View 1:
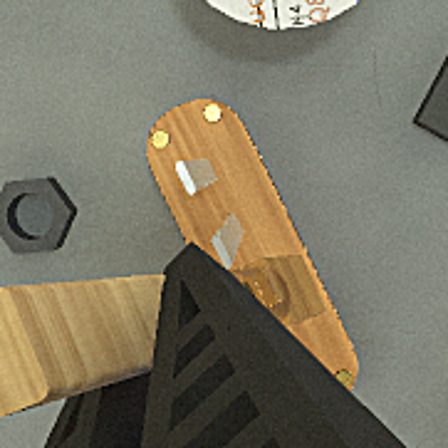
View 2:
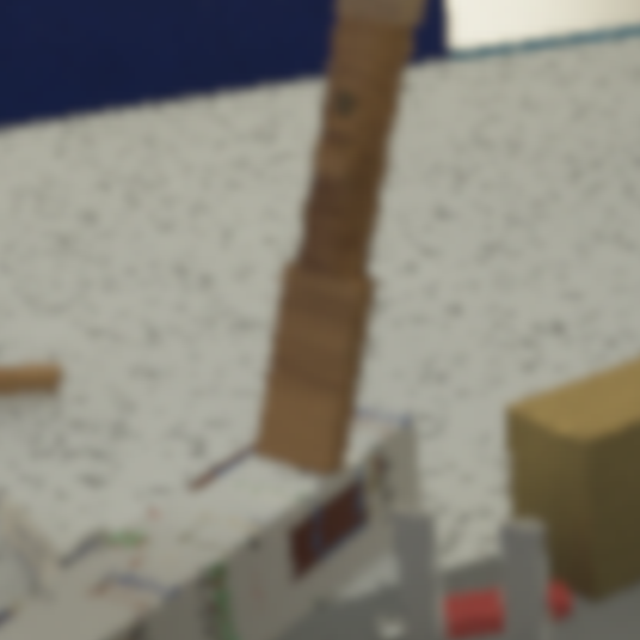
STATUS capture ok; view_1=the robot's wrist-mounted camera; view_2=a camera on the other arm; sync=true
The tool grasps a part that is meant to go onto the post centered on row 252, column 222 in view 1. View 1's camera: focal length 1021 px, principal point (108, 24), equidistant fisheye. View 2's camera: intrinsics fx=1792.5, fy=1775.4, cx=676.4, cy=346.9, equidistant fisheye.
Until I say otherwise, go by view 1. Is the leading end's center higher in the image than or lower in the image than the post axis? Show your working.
Leading end at (298, 289), post at (222, 252)
Gap along the axis ≈ 9.9 mm
Pushed straight on, it lands at (296, 281)
Its miss has a component of 30.0 px toward the bottom of the picture
Scale that way ≈ 5.65 px/mm
Offset = 30.0 / 5.65 = 5.3 mm
So: Lower
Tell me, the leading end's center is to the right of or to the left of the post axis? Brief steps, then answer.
Leading end at (298, 289), post at (222, 252)
Gap along the axis ≈ 9.9 mm
Pushed straight on, it lands at (296, 281)
Its miss has a component of 75.1 px to the right
Scale that way ≈ 5.71 px/mm
Offset = 75.1 / 5.71 = 13.2 mm
So: Right
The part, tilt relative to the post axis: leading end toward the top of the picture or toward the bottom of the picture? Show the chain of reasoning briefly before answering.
Leading end at (298, 289)
50 mm back along its center line: (203, 311)
If it were straight, that would be at (308, 346)
The difference has a component of 32.7 px toward the top of the picture
At about 8.27 px/mm, that's 32.7 / 8.27 = 4.0 mm
Its back end leans asin(4.0 / 50) = 5° that way, so its leading end points toward the bottom of the picture
So: Down
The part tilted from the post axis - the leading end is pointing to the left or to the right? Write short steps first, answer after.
Leading end at (298, 289)
50 mm back along its center line: (203, 311)
If it were straight, that would be at (308, 346)
The difference has a component of 105.8 px to the left
At about 8.49 px/mm, that's 105.8 / 8.49 = 12.5 mm
Its back end leans asin(12.5 / 50) = 14° that way, so its leading end points to the right
So: Right
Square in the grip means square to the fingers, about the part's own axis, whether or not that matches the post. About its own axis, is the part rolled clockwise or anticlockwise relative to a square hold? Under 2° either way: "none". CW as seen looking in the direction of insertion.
Clockwise
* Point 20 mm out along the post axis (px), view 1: (215, 264)
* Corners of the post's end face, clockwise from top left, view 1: (210, 238), (218, 234), (233, 265), (225, 269)
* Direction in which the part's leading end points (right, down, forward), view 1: [0.40, 0.19, 0.90]
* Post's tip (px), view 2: (413, 511)
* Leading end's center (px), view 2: (299, 463)
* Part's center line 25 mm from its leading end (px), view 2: (331, 269)
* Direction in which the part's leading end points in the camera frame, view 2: [-0.21, 0.95, 0.23]
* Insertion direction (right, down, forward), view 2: [0.02, 0.93, 0.36]
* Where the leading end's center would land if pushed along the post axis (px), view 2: (307, 534)
